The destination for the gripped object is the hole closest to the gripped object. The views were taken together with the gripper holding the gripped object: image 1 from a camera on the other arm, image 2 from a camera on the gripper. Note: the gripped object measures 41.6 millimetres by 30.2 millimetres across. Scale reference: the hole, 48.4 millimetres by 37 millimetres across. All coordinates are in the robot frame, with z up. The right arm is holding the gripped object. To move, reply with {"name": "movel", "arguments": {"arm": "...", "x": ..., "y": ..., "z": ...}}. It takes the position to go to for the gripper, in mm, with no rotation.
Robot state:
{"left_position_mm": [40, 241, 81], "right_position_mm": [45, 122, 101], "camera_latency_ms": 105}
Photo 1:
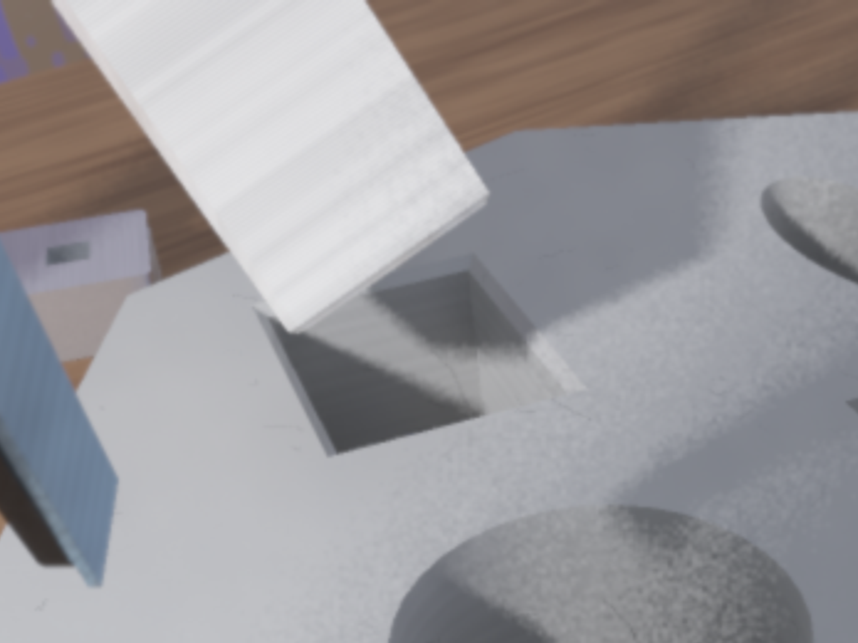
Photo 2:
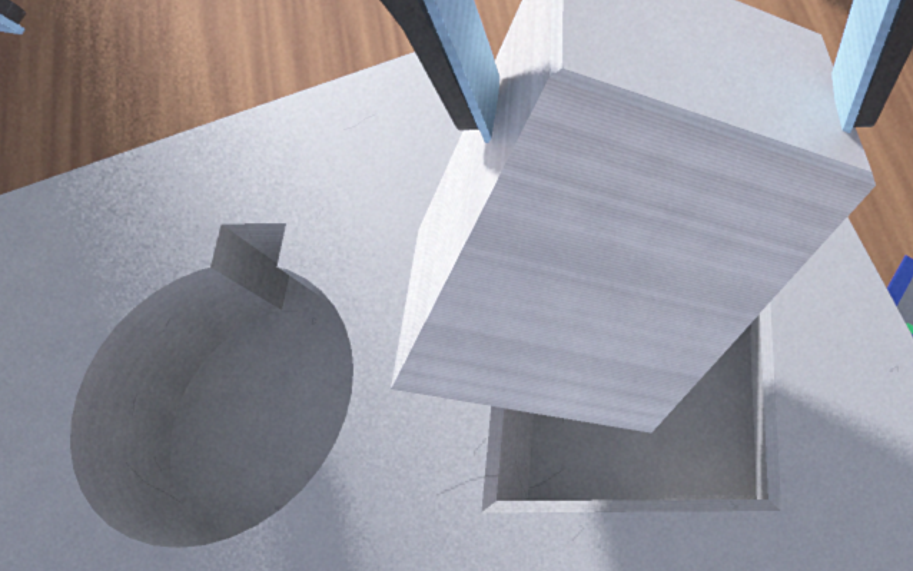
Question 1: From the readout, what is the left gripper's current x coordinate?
40

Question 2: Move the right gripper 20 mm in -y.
{"name": "movel", "arguments": {"arm": "right", "x": 45, "y": 102, "z": 101}}

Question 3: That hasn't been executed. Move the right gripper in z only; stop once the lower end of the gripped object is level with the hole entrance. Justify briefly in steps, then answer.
Now at [45, 122, 101]
Move by [0, 0, -21]
x: 45 + 0 = 45
y: 122 + 0 = 122
z: 101 - 21 = 80
Answer: {"name": "movel", "arguments": {"arm": "right", "x": 45, "y": 122, "z": 80}}
